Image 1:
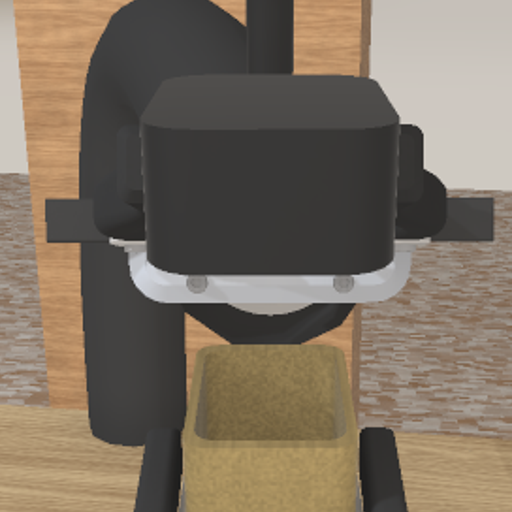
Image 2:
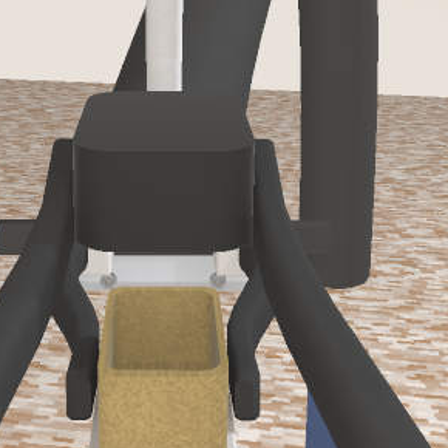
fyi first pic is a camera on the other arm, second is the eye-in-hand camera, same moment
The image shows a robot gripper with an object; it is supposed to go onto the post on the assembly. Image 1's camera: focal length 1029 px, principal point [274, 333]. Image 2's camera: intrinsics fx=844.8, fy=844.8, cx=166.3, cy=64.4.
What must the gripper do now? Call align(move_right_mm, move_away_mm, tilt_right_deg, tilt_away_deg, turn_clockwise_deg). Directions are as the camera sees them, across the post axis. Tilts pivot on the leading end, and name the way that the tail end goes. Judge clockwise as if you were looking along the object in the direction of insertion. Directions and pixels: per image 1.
align(0.0, -0.1, 0, 0, 0)

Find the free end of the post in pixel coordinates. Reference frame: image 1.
[270, 390]

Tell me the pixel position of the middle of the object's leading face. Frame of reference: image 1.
[270, 226]

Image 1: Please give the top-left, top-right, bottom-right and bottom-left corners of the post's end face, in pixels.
[197, 344], [342, 344], [360, 447], [180, 448]

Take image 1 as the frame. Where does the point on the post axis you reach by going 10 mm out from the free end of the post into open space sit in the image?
[270, 321]

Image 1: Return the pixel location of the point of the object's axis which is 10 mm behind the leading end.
[270, 147]

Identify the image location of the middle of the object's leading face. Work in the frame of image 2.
[163, 206]

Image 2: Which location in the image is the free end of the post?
[163, 326]

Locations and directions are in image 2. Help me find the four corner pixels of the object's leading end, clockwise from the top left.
[91, 170], [235, 170], [256, 253], [69, 252]

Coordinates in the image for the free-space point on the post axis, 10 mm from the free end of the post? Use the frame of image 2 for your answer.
[163, 274]

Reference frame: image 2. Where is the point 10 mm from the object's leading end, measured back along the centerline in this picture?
[163, 151]

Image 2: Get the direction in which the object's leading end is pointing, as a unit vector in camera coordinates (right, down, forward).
[0.00, 0.98, 0.20]

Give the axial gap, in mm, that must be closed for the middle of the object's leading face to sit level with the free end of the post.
23 mm

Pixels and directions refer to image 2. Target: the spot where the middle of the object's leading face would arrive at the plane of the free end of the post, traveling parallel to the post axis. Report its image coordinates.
[163, 327]

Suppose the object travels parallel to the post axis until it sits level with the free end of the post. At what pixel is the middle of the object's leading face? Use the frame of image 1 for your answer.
[270, 390]
